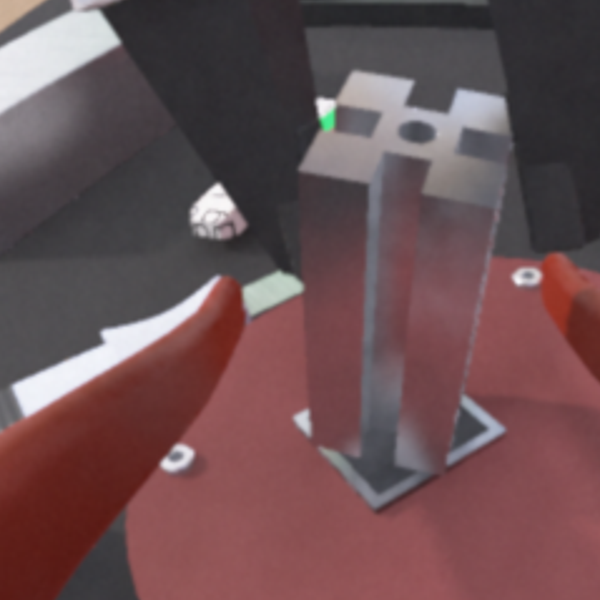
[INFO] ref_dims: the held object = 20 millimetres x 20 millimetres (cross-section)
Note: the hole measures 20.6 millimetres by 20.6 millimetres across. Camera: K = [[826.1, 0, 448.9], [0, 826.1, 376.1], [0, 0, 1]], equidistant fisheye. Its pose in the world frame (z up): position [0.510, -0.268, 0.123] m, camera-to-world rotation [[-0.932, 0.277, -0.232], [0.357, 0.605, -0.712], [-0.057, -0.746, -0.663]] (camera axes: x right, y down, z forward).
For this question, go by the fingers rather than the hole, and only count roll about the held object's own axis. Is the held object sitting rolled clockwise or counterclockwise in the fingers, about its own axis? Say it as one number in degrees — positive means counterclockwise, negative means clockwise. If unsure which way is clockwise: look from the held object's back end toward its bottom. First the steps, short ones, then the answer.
Across its bottom, its midline runs from (329, 392) to (457, 420)
Square in the fingers, that would run from (328, 395) to (457, 418)
So it's rolled about 2° clockwise
So: -2
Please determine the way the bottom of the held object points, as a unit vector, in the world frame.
[0.08, -0.23, -0.97]
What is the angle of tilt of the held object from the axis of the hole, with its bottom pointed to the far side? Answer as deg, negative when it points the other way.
12
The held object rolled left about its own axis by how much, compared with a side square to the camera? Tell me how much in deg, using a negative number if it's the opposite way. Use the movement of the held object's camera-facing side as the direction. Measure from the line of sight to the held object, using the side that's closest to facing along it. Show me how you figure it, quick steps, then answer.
Across its bottom, its midline runs from (329, 392) to (457, 420)
Square to the camera, that would run from (327, 401) to (458, 412)
So it's rolled about 9° left
So: 9
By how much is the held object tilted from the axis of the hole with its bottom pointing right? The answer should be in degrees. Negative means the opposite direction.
-7
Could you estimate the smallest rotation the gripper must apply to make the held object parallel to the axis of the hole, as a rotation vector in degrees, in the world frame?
[13, 5, 0]
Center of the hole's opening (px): (396, 423)
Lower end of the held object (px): (392, 406)
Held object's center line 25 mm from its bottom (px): (402, 293)
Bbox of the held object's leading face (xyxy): [310, 344, 468, 476]
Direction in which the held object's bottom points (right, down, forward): [-0.10, 0.61, 0.79]
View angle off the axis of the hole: 46 degrees
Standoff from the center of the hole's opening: 3.6 mm
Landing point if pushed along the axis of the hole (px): (395, 423)
